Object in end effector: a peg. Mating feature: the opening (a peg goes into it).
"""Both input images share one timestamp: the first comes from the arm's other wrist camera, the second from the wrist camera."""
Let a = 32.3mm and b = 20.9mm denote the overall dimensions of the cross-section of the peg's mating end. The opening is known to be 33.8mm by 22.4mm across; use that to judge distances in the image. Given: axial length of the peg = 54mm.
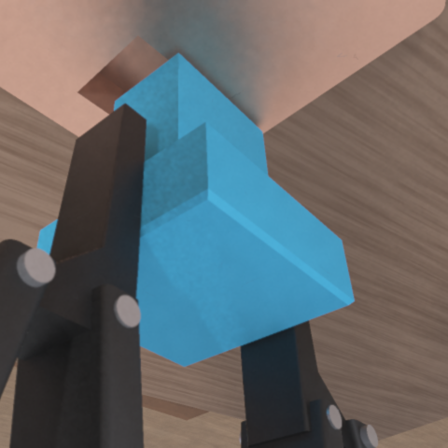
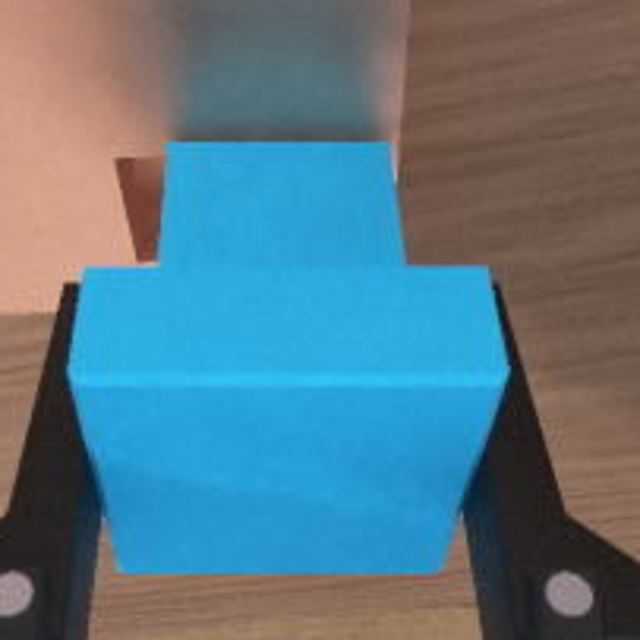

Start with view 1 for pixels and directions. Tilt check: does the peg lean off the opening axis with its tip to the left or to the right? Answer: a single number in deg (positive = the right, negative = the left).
0
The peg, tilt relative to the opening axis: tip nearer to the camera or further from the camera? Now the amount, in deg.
0 degrees
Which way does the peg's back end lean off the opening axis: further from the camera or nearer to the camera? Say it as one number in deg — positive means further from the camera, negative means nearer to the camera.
0
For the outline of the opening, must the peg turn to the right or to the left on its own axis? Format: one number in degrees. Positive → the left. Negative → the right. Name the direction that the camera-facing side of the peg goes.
3
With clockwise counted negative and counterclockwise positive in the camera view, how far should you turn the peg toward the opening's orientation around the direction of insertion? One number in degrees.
+3°
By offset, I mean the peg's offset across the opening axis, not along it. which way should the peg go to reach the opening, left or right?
left
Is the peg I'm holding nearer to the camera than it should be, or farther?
It's farther than it should be.
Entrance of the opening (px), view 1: (159, 104)
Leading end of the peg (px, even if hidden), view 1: (190, 113)
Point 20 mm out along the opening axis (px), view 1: (157, 163)
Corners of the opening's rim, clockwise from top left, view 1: (77, 92), (138, 35), (238, 116), (176, 160)
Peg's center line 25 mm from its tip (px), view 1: (191, 188)
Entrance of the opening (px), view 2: (231, 209)
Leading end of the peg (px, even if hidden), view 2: (277, 190)
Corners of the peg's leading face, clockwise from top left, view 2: (177, 142), (379, 142), (367, 233), (184, 233)
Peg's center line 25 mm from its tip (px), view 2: (279, 311)
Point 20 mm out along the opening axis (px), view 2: (229, 302)
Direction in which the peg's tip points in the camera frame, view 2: [0.00, -0.79, 0.61]
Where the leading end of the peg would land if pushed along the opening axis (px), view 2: (277, 189)
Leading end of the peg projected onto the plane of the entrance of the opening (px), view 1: (190, 113)
